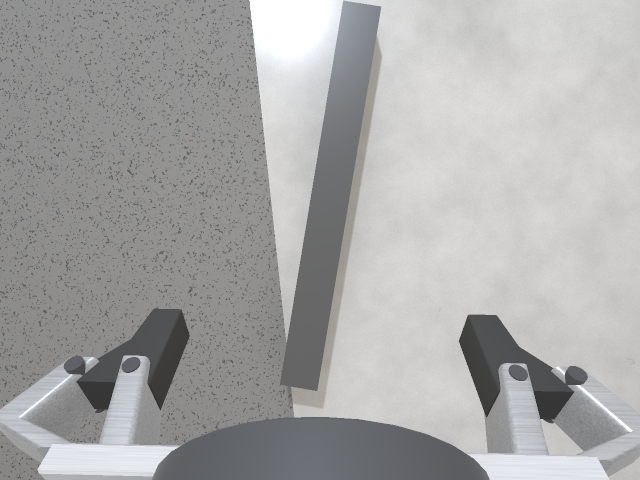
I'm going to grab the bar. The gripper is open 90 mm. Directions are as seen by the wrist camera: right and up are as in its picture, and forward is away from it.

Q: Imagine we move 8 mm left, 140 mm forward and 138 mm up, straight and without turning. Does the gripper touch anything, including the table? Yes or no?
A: Yes
